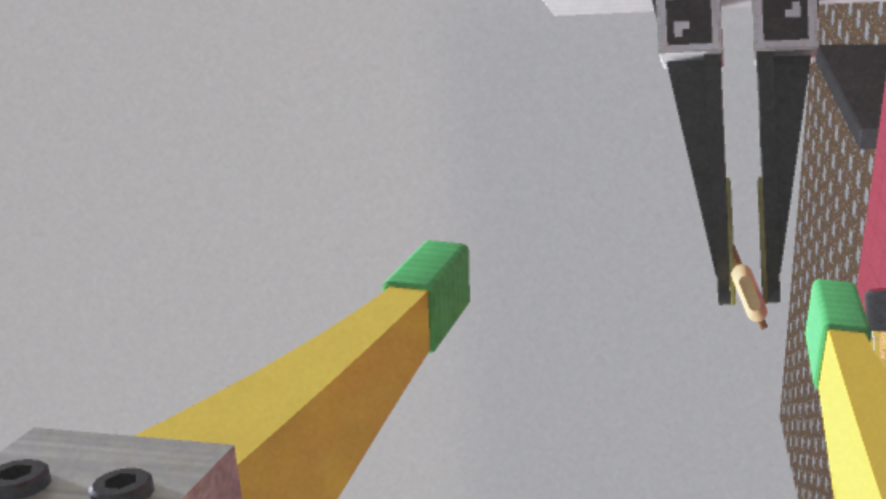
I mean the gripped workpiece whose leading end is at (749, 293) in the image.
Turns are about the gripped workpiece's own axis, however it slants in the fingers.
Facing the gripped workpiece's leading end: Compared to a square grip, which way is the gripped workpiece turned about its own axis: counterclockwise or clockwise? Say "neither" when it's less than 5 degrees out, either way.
Counterclockwise
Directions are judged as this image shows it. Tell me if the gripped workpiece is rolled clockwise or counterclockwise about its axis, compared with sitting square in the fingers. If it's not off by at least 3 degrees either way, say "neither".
Counterclockwise
